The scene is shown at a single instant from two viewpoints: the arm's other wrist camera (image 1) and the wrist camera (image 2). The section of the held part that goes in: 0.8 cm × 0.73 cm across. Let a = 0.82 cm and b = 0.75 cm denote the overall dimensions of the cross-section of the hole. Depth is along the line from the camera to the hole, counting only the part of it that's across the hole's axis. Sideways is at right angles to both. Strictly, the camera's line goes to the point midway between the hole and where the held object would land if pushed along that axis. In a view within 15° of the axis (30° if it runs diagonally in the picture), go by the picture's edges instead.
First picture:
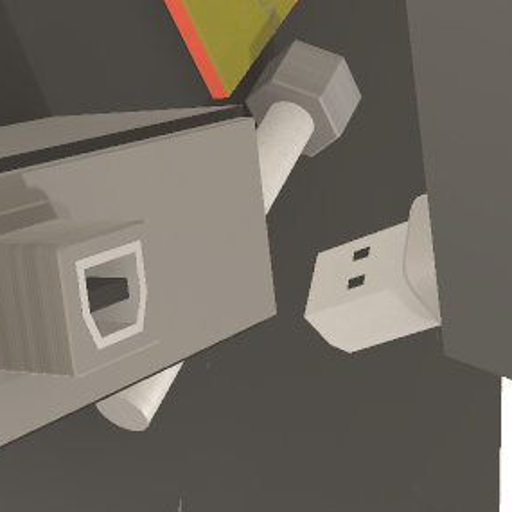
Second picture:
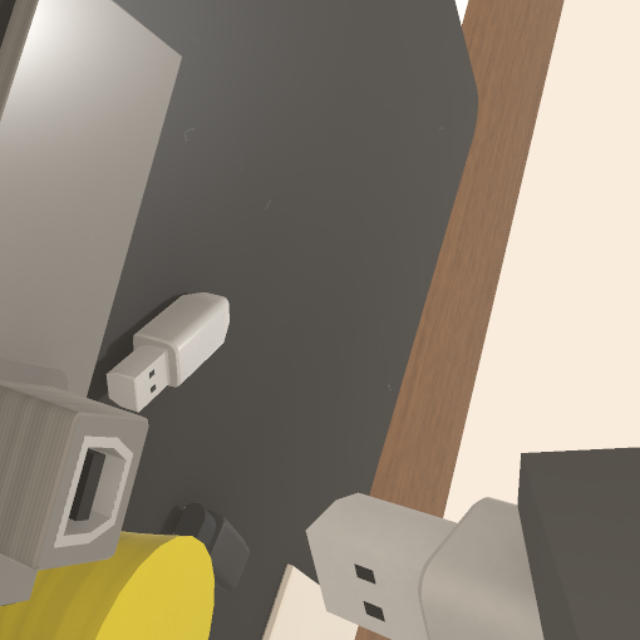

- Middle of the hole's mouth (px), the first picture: [114, 295]
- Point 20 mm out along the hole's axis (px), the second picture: [279, 561]
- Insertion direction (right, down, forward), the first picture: [-0.84, 0.01, 0.54]
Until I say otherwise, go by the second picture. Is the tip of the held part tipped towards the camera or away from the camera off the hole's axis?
Away
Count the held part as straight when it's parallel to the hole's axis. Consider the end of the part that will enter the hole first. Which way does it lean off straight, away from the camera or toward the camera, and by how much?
Away from the camera, 18°
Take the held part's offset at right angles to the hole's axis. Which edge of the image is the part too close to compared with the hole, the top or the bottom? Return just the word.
top
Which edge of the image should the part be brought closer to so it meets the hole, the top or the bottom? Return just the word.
bottom
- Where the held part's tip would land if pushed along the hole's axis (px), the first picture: [133, 300]
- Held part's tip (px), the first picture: [330, 308]
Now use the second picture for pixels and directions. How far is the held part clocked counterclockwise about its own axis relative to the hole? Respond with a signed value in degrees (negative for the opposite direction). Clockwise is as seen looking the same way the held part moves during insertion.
37
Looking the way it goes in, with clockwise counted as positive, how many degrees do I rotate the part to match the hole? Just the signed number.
+37
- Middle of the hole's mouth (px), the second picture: [97, 489]
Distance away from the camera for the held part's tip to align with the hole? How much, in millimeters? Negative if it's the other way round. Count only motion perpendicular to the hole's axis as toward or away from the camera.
-1
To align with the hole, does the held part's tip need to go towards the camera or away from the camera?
Towards
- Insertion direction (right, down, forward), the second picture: [-0.86, -0.13, 0.50]
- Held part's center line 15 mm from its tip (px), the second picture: [499, 601]
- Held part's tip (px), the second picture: [339, 543]
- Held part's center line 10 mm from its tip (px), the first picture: [419, 279]
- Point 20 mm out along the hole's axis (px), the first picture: [274, 301]
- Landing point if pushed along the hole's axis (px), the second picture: [112, 460]
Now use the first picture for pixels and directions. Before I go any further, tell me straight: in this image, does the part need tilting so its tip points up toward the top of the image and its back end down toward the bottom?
Yes
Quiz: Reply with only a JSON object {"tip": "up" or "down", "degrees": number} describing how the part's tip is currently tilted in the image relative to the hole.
{"tip": "down", "degrees": 18}
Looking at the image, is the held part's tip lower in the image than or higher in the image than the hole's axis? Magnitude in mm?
0 mm
